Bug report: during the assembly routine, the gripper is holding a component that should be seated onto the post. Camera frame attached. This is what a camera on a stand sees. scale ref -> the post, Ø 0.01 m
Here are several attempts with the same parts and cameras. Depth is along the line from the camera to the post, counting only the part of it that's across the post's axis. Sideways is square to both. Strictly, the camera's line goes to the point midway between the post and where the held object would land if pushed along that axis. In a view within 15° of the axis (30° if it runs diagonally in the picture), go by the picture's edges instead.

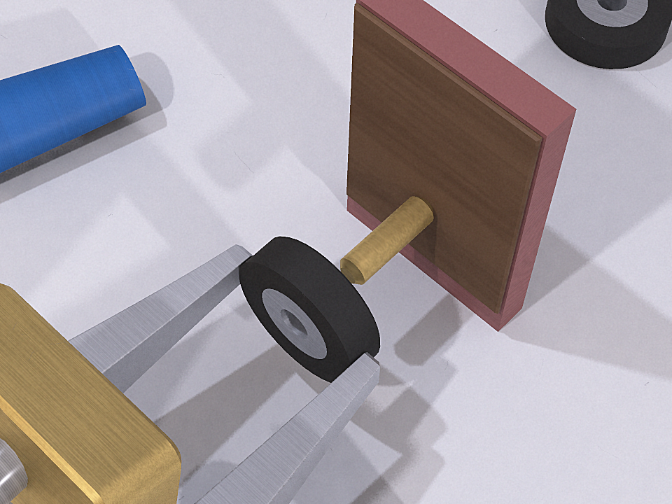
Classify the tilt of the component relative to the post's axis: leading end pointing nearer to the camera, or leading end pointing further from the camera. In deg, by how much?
0°
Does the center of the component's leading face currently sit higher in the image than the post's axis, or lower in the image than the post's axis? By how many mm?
0 mm
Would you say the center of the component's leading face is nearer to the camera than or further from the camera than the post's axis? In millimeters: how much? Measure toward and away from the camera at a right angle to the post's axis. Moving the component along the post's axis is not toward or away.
0 mm
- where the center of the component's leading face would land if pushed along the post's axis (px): (347, 275)

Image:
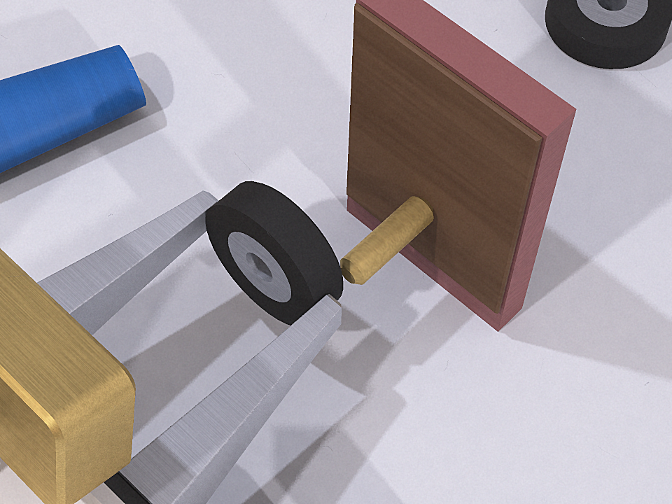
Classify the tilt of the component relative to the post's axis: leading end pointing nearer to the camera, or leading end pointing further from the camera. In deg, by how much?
further, 2°
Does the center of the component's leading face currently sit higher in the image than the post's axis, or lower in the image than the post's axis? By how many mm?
higher, 19 mm
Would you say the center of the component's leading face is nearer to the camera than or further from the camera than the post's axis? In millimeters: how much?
further, 8 mm
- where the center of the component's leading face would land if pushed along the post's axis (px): (297, 234)

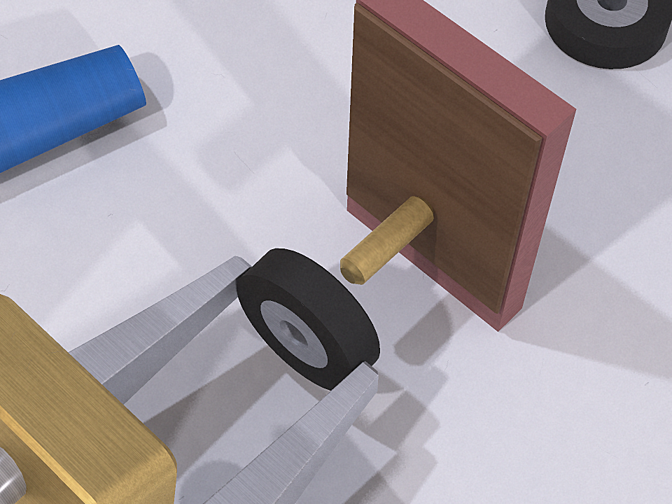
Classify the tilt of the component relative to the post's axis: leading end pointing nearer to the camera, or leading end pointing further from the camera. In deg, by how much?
further, 1°
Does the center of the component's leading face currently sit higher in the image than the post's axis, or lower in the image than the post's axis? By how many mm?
lower, 2 mm
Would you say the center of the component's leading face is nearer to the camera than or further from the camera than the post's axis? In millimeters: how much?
further, 5 mm
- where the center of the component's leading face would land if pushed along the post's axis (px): (347, 283)

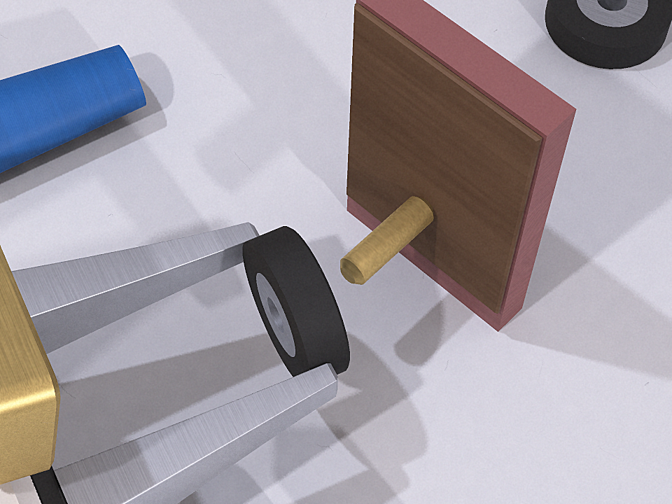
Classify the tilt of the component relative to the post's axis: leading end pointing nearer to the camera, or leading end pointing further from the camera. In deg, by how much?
nearer, 7°
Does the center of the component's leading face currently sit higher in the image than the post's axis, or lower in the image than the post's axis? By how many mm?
higher, 1 mm
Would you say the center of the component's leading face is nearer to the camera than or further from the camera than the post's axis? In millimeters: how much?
nearer, 3 mm
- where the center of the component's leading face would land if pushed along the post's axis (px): (347, 269)

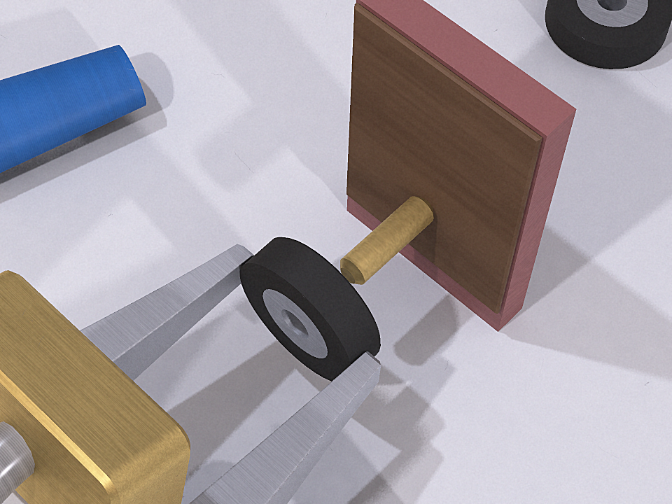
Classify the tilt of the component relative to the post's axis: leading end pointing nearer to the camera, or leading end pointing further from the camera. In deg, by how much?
nearer, 1°
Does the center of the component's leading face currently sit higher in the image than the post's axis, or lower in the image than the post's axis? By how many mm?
0 mm
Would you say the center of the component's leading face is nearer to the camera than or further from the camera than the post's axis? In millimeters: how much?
further, 1 mm
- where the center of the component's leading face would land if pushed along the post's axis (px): (346, 277)

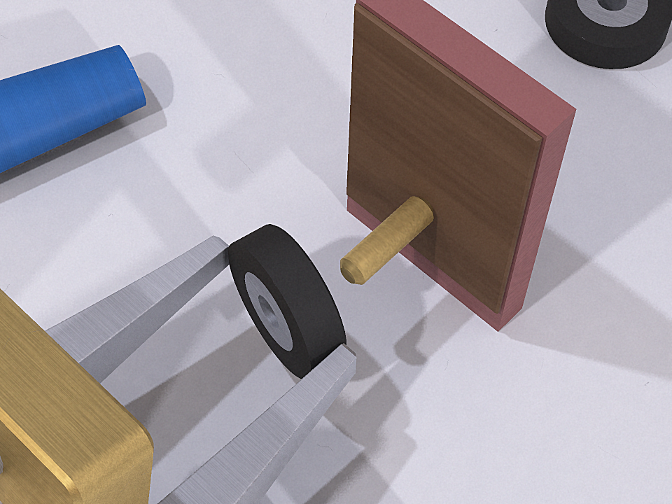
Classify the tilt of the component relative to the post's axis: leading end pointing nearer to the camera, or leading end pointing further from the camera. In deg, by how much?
nearer, 4°
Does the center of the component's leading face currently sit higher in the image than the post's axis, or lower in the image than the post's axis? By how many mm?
higher, 5 mm
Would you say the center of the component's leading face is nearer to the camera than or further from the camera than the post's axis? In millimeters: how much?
further, 6 mm
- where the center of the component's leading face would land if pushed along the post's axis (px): (331, 267)

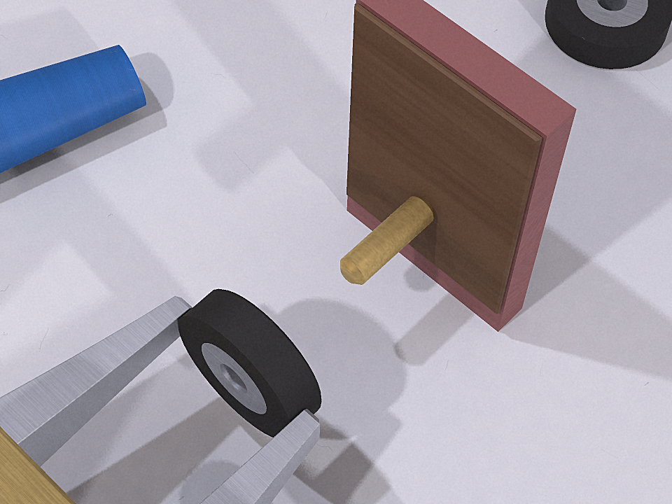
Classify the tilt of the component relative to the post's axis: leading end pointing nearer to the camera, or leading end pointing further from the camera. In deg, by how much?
0°
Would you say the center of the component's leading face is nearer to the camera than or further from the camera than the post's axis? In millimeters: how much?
0 mm
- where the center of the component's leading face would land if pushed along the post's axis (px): (347, 275)

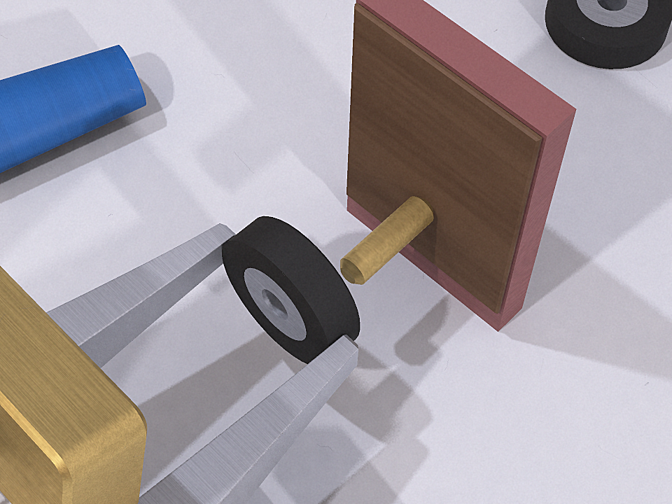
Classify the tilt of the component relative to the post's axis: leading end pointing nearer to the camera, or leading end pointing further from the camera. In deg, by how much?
0°
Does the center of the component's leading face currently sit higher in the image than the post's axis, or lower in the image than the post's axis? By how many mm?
higher, 7 mm
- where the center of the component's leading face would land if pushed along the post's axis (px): (331, 256)
